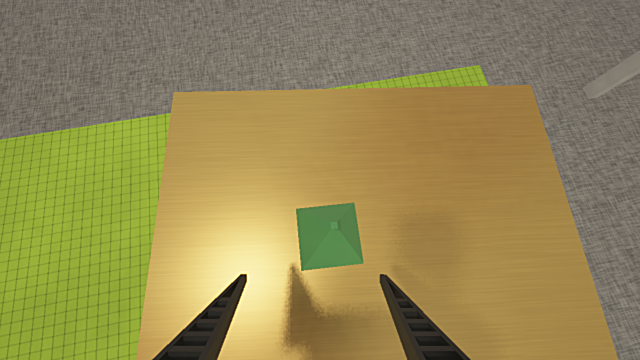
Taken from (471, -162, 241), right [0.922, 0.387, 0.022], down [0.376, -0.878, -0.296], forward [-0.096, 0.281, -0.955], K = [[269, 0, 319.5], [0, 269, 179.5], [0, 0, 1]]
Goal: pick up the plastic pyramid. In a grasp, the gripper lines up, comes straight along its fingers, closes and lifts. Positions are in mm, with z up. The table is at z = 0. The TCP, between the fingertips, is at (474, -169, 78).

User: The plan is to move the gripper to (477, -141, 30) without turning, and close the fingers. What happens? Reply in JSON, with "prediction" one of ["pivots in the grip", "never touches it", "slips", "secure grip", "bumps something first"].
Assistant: {"prediction": "secure grip"}
